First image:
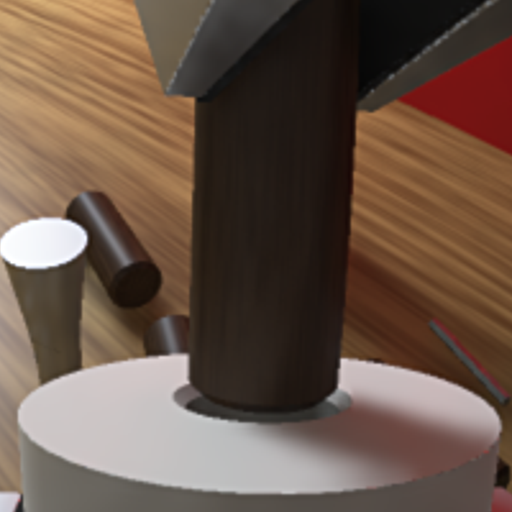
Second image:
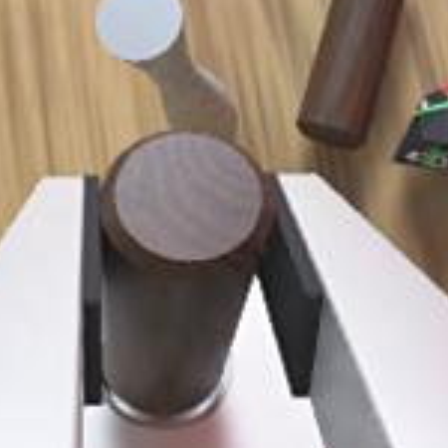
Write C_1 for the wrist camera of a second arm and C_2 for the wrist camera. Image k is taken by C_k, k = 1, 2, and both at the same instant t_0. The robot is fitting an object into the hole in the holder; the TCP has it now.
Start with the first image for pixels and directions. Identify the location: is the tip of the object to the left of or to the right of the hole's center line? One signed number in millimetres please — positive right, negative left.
0
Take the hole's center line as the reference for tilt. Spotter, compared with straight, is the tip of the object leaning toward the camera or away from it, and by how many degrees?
Away from the camera, 4°
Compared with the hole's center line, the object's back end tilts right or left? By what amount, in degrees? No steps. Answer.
right, 2°
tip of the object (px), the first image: (262, 391)
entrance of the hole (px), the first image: (262, 396)
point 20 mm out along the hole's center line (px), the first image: (265, 267)
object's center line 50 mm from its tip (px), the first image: (277, 59)
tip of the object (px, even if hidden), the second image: (162, 362)
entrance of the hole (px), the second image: (163, 363)
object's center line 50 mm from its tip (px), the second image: (180, 247)
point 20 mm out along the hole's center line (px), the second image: (171, 317)
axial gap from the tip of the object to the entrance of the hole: 1 mm
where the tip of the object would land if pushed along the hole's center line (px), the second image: (162, 364)
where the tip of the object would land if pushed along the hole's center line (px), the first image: (262, 396)
